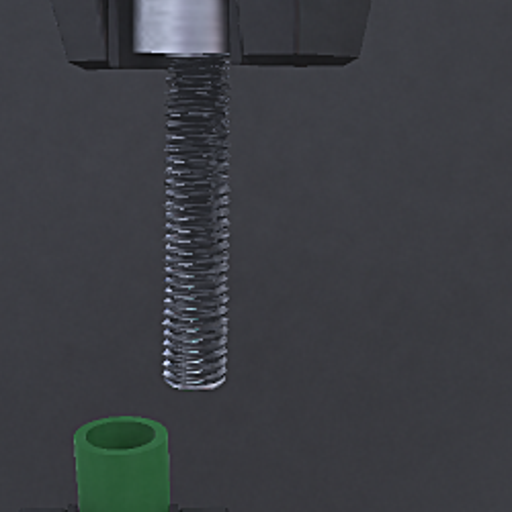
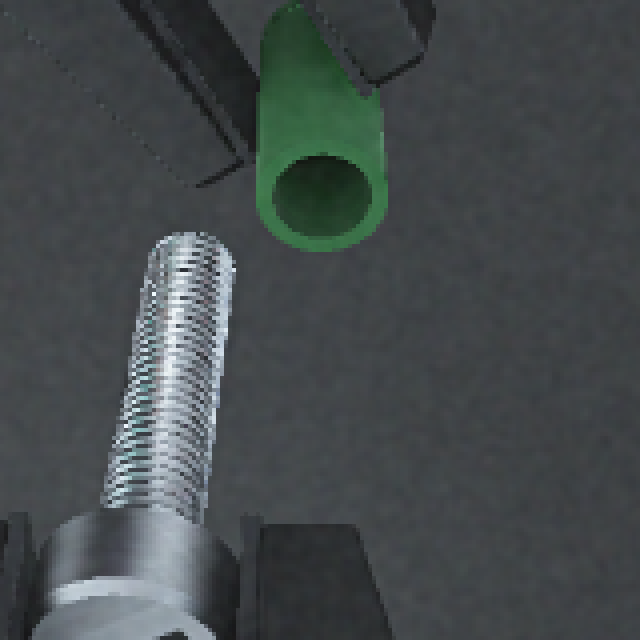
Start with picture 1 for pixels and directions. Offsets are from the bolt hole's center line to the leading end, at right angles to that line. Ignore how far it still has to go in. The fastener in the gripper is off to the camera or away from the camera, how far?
To the camera, 6.7 mm.
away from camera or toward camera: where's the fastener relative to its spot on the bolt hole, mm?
toward camera, 6.7 mm
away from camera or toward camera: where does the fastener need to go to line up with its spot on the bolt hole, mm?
away from camera, 6.7 mm
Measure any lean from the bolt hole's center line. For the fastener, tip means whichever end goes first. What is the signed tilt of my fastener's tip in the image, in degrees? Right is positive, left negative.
-2°
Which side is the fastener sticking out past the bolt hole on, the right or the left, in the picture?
right
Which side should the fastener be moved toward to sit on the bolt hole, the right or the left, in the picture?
left
